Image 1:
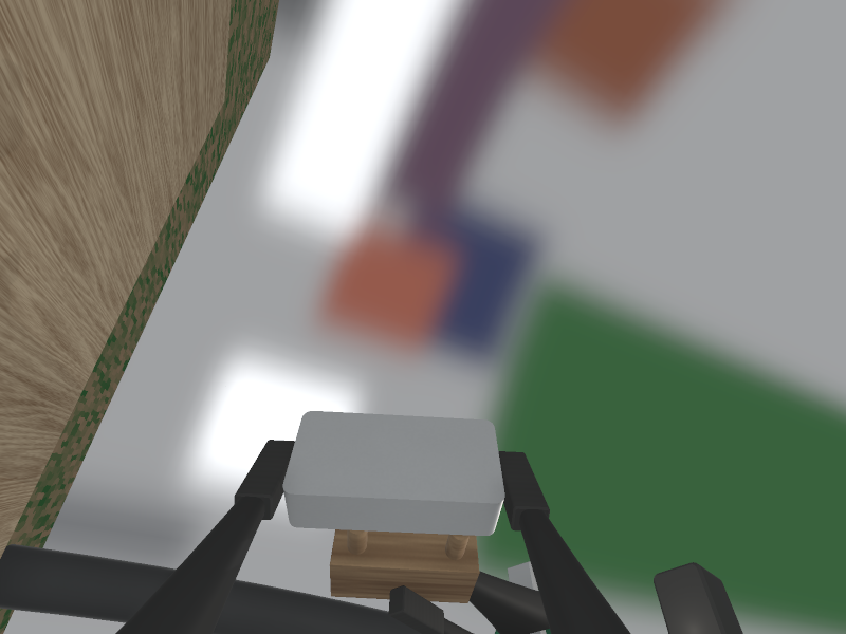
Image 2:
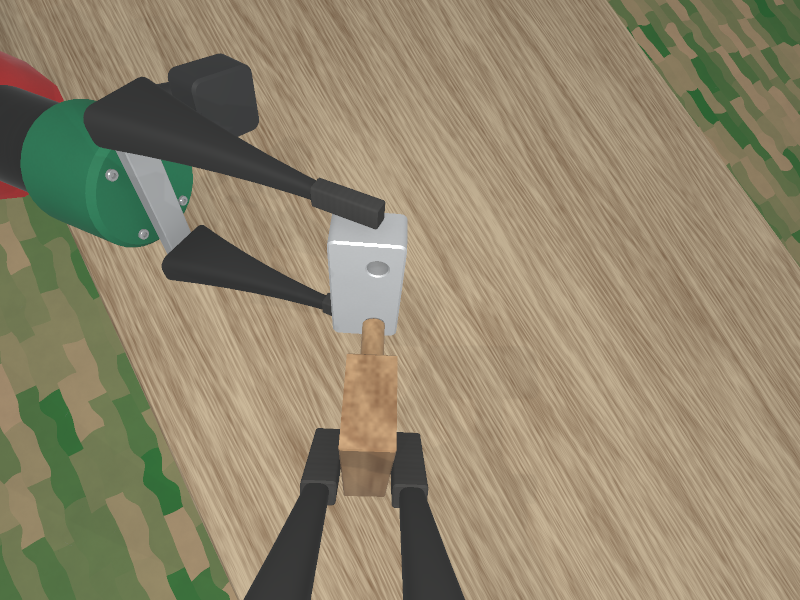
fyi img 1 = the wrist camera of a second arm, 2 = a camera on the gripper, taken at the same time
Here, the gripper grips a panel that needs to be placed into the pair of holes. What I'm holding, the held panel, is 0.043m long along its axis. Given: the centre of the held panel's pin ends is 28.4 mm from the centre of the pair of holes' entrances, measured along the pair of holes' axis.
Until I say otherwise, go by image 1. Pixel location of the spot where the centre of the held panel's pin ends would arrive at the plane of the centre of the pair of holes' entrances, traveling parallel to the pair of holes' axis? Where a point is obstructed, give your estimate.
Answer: (414, 477)
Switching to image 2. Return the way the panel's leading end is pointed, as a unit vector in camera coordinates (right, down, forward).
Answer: [0.01, -0.82, 0.58]
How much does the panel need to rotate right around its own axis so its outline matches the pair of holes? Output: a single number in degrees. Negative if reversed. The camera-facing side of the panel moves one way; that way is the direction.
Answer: 0
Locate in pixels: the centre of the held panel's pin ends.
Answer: (372, 350)
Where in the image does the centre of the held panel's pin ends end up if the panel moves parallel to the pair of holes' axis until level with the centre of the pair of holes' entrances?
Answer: (376, 287)
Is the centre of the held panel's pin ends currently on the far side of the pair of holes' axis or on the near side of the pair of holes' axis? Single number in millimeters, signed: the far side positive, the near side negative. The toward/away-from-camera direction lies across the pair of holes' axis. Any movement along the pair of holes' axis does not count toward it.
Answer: -7.3
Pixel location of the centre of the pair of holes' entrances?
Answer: (375, 298)
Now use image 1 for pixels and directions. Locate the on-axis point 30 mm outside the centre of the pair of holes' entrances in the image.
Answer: (388, 527)
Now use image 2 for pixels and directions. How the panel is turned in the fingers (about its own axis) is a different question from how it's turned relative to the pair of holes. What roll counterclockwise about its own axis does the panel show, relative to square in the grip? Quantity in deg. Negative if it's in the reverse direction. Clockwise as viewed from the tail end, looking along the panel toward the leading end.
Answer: 0
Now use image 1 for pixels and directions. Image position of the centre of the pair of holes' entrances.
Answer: (391, 476)
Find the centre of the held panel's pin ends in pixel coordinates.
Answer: (409, 526)
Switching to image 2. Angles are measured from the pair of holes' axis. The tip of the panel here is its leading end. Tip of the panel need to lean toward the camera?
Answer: No
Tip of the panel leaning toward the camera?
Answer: Yes
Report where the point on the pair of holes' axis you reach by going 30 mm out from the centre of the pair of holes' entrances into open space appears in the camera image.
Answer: (371, 364)
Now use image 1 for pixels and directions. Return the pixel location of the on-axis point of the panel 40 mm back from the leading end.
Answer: (401, 578)
